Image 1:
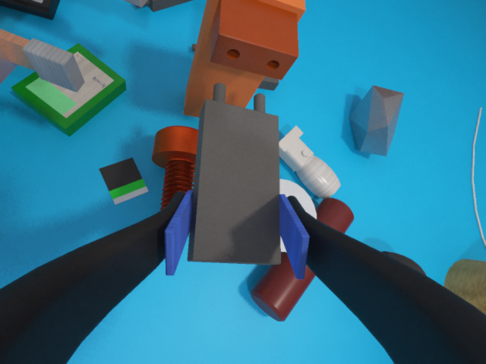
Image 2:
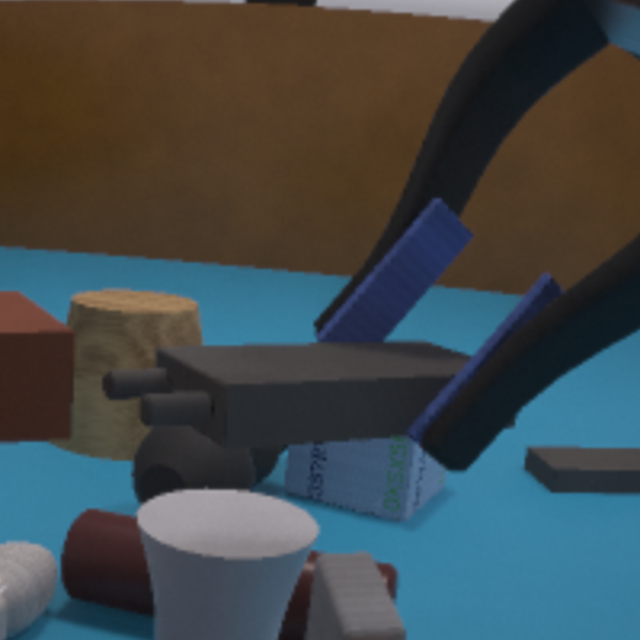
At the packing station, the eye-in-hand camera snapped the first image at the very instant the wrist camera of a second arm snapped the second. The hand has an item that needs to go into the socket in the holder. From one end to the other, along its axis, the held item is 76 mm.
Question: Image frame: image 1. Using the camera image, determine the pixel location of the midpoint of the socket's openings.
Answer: [253, 59]

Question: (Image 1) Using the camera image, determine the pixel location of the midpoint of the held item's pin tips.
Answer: [240, 91]

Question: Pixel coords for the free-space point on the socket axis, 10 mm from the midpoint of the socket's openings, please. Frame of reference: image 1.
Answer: [253, 77]

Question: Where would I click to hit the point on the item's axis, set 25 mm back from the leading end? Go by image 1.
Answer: [238, 140]

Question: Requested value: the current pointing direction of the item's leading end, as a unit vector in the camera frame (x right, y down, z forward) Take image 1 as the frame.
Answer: [0.03, -0.95, 0.32]

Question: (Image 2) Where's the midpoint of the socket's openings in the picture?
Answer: [43, 358]

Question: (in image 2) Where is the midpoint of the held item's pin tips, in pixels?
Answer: [123, 397]

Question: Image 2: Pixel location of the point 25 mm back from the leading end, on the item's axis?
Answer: [252, 391]

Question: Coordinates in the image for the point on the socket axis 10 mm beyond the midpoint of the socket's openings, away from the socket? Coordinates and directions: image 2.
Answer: [98, 357]

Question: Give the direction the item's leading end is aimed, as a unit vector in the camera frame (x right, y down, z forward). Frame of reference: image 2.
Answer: [-0.95, 0.03, -0.31]

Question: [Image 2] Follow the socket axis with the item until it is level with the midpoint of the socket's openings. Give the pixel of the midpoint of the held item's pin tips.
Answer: [48, 400]

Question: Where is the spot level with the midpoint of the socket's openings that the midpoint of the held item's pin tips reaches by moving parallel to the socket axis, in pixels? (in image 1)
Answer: [241, 66]

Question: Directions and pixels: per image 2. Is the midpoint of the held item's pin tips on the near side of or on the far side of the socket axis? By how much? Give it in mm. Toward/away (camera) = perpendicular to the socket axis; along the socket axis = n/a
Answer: 2.1 mm to the near side

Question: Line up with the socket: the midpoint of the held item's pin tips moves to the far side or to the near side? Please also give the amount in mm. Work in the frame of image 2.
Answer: 2.1 mm to the far side

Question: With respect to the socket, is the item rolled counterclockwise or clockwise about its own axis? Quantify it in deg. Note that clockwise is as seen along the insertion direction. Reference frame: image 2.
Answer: 2.1° clockwise

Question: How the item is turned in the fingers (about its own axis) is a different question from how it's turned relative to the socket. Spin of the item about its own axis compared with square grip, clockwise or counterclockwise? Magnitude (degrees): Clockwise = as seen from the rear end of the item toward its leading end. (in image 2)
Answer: 17.6° clockwise

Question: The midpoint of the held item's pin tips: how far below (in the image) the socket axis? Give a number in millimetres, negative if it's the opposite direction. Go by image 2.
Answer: 7.2

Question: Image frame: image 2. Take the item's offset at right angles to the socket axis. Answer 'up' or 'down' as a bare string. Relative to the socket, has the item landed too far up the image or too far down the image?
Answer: down

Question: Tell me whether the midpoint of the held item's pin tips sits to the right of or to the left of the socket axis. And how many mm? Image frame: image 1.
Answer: 5.7 mm left

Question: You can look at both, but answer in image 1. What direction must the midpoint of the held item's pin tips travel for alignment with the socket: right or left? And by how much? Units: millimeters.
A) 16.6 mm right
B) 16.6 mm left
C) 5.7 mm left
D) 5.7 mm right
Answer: D

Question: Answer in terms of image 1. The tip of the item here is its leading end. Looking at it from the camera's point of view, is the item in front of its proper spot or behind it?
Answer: behind

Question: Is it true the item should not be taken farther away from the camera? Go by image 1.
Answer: Yes
